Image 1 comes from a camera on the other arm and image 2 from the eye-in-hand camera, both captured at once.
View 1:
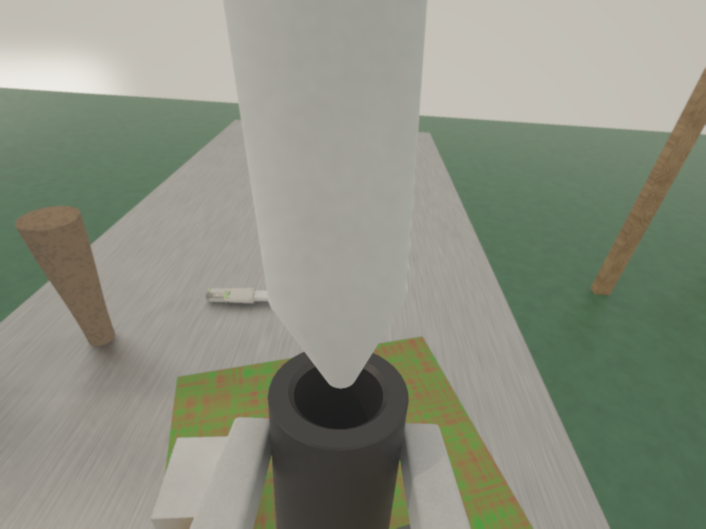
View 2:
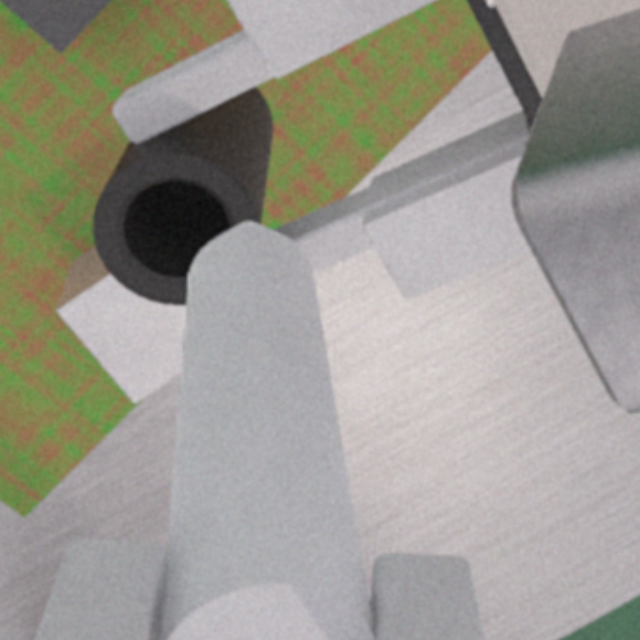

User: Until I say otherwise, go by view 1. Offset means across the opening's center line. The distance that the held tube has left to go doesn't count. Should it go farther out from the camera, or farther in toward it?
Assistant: Farther out from the camera, 19.2 mm.
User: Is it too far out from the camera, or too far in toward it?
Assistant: Too far in toward the camera, 19.2 mm.
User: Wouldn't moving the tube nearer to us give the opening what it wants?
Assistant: No
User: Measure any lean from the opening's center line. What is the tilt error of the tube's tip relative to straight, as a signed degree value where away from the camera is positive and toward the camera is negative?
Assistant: +3.8°
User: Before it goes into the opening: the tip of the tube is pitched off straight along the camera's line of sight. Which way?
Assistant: Away from the lens
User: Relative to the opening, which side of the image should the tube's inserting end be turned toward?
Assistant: Left
